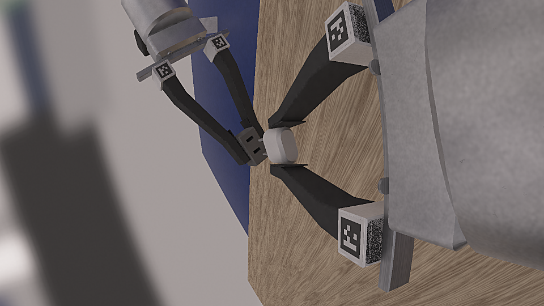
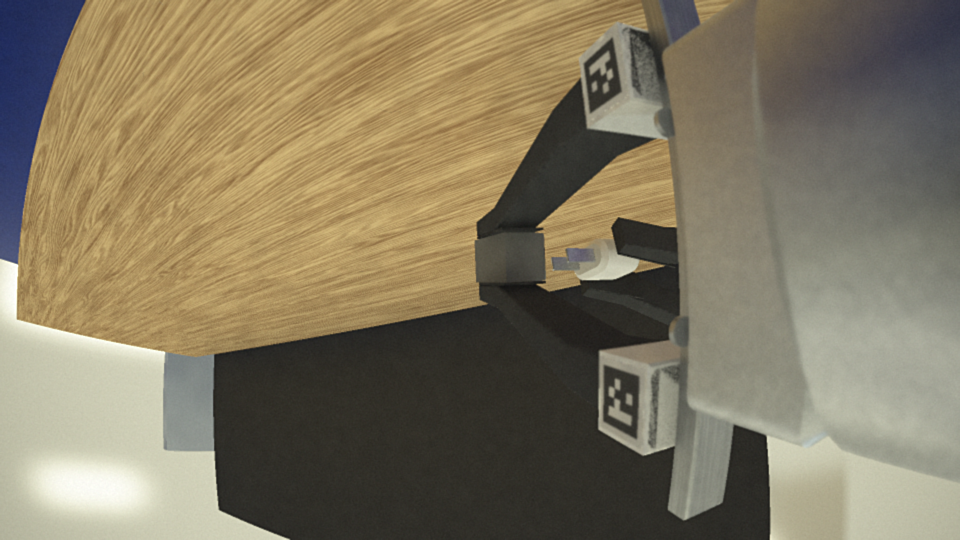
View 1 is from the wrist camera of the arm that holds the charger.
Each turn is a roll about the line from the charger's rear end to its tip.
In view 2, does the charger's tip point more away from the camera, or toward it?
Toward
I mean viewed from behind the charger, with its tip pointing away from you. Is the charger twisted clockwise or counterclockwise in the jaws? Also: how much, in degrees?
18° counterclockwise
